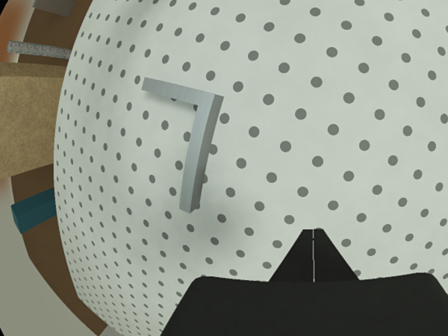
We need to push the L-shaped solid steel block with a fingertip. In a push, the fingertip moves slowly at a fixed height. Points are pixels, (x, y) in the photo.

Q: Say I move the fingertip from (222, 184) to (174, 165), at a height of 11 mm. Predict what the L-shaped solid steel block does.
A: It slides, and turns clockwise by about 30° (seen from above).
